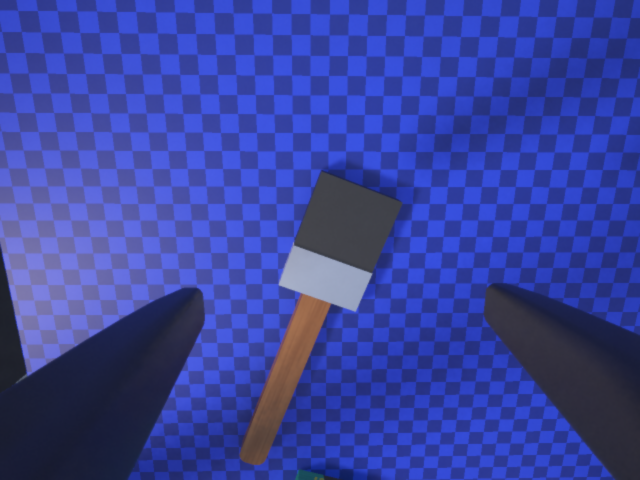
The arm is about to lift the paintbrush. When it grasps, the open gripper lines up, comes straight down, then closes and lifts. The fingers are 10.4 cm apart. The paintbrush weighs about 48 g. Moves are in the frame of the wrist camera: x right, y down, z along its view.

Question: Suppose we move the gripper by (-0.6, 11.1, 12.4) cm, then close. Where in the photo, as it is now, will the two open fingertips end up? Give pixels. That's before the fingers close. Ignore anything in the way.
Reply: (247, 439) and (400, 436)

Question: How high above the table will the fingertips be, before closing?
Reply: 0.7 cm

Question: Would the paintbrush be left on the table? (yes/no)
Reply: yes
